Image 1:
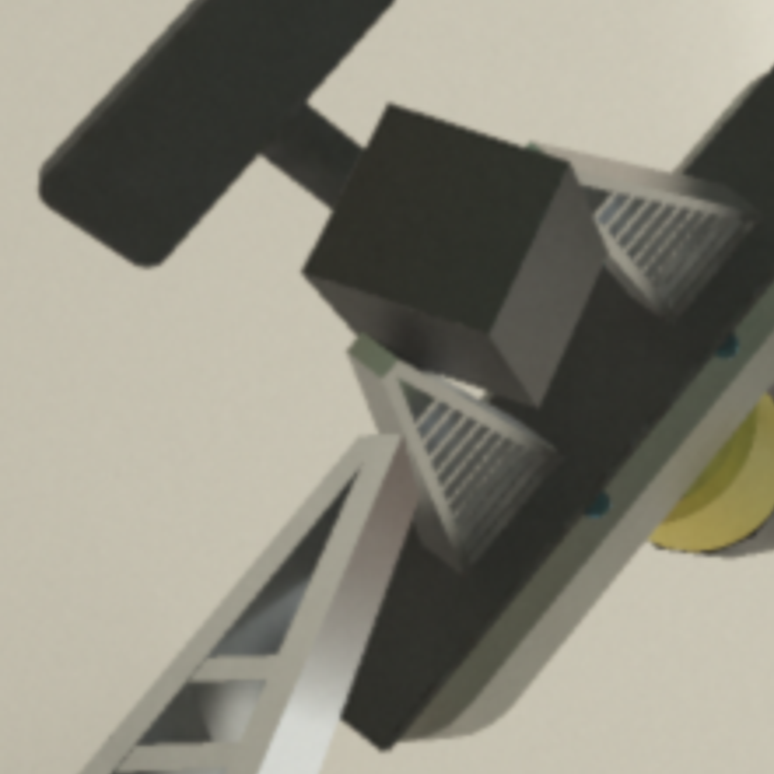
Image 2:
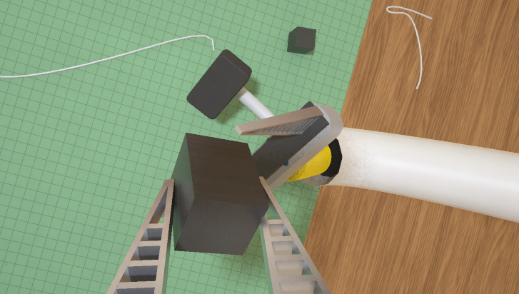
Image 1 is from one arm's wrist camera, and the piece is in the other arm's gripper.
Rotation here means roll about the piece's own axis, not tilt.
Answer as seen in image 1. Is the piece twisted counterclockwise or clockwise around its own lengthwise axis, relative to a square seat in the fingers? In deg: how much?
counterclockwise, 19 degrees
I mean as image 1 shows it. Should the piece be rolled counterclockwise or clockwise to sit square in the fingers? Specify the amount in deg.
clockwise, 19 degrees
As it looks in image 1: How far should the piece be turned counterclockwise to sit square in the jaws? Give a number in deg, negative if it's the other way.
-19
